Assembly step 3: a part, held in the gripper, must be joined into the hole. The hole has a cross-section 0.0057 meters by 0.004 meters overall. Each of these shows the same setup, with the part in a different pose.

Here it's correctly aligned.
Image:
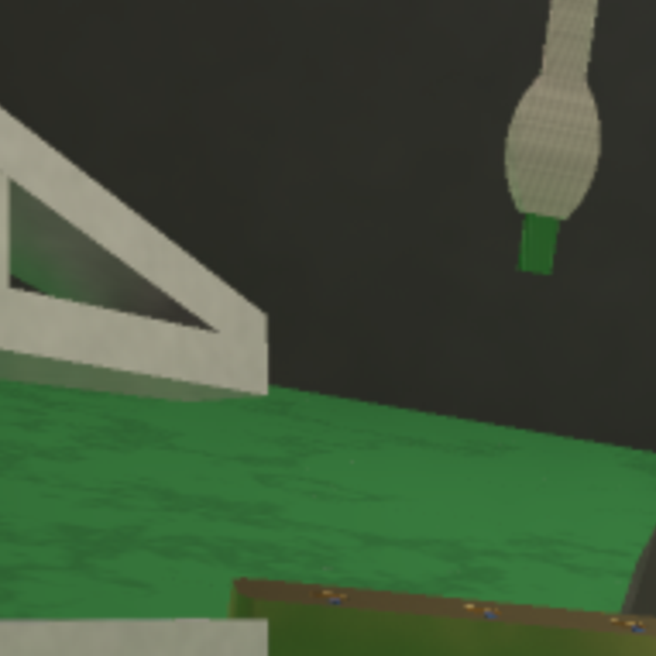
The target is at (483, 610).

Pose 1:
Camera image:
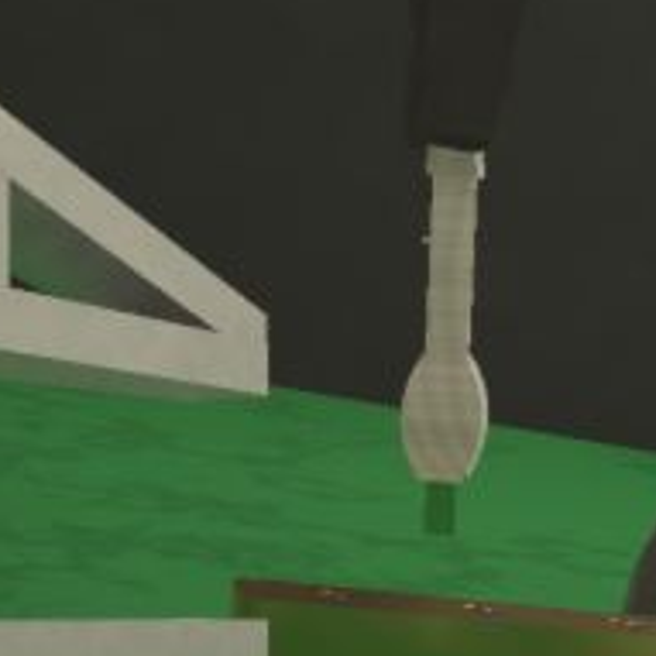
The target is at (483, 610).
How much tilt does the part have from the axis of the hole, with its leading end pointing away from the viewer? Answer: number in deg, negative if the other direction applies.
-1

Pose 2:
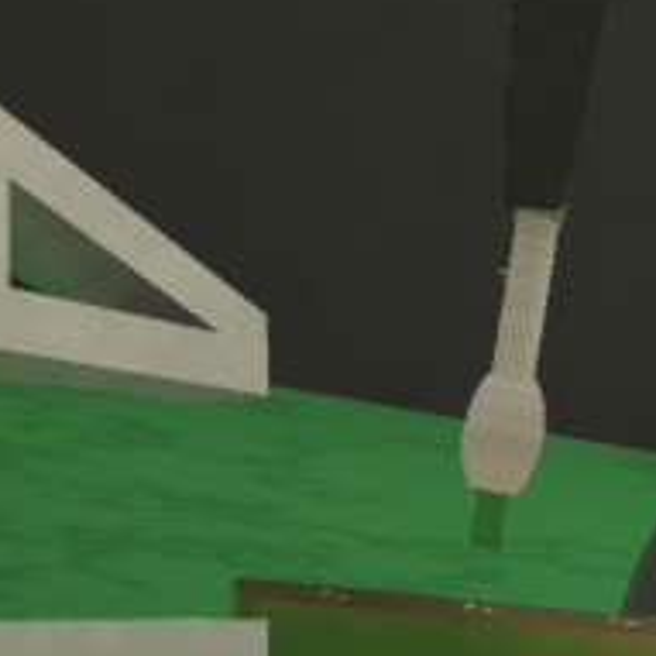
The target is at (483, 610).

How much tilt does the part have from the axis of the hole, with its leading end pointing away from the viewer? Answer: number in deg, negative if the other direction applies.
-21

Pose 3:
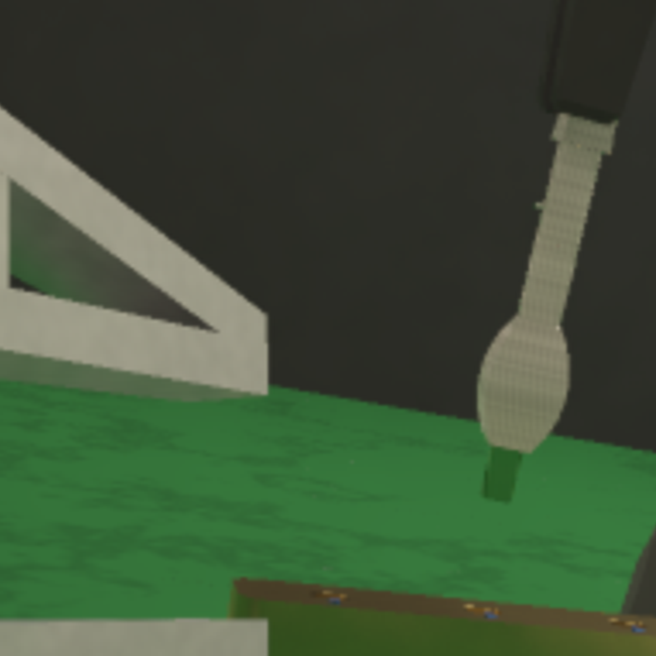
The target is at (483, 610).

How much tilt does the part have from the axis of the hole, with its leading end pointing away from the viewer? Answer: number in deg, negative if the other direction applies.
3

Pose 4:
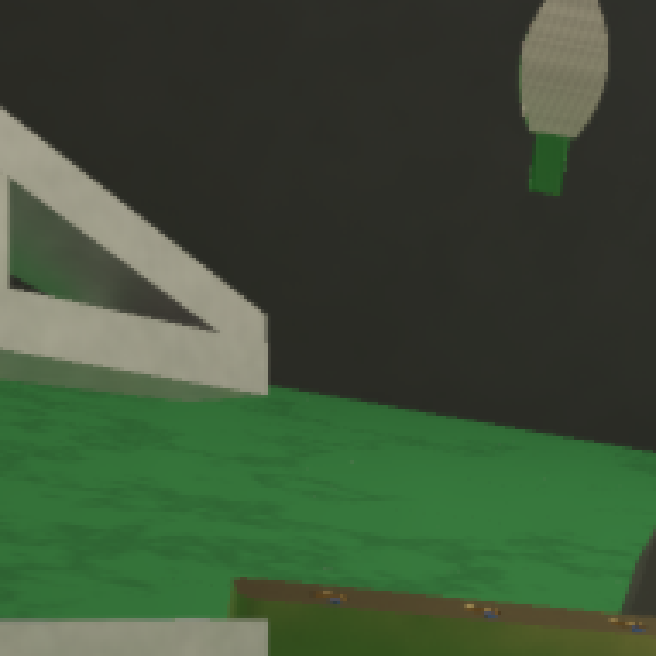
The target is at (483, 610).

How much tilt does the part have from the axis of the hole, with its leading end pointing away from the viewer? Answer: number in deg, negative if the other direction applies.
0
